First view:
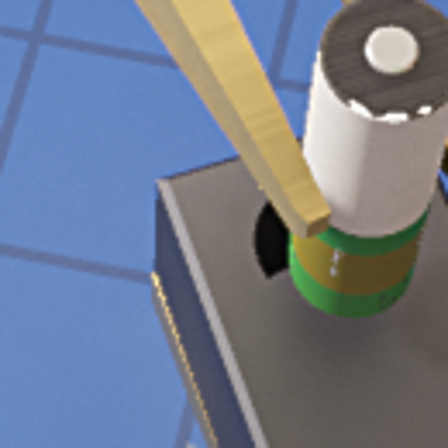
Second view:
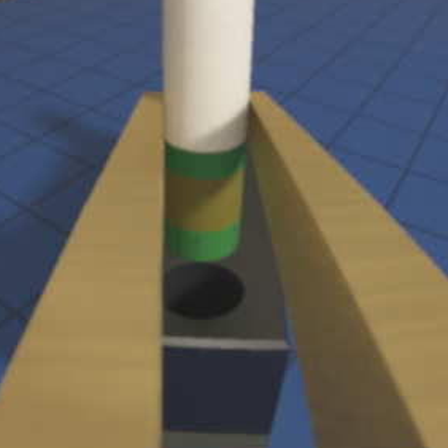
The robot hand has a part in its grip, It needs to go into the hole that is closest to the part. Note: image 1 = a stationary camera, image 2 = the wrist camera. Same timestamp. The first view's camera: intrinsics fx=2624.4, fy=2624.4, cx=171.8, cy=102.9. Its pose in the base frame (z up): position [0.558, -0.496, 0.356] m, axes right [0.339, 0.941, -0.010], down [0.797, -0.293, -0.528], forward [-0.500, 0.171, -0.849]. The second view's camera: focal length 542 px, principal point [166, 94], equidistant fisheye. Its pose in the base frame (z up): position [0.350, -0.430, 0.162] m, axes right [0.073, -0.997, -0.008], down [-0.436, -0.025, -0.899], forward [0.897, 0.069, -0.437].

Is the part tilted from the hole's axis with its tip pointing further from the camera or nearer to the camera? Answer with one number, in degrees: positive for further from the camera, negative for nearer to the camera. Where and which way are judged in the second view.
0

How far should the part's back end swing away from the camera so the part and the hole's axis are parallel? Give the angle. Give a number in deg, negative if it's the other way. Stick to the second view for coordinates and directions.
0

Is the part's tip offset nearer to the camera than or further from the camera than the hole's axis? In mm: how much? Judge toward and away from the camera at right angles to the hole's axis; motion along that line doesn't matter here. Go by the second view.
Further, 6.3 mm

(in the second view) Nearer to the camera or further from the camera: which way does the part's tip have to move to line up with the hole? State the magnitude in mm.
Nearer, 6.3 mm

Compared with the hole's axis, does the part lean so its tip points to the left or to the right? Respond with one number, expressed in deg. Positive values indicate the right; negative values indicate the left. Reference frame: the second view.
0

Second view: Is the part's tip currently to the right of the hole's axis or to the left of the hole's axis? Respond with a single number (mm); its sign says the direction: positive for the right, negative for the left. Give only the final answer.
-0.3

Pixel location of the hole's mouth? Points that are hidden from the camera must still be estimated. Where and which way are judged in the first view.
[324, 240]

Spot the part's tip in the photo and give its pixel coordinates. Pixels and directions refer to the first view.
[351, 261]

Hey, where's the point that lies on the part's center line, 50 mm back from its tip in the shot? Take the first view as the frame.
[391, 54]

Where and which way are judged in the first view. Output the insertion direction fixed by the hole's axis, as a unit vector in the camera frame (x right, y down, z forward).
[-0.02, 0.46, 0.89]

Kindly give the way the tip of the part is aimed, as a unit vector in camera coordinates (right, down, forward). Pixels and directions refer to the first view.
[-0.02, 0.46, 0.89]

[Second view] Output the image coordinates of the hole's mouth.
[200, 289]

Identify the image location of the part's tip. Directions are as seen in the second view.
[200, 240]

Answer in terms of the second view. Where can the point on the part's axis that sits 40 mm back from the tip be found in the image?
[207, 36]

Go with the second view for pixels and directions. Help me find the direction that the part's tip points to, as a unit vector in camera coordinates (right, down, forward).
[0.00, 0.93, 0.36]

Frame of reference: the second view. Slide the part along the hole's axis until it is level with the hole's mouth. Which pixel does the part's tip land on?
[199, 268]

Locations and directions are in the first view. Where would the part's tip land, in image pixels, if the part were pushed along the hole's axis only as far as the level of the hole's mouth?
[346, 286]
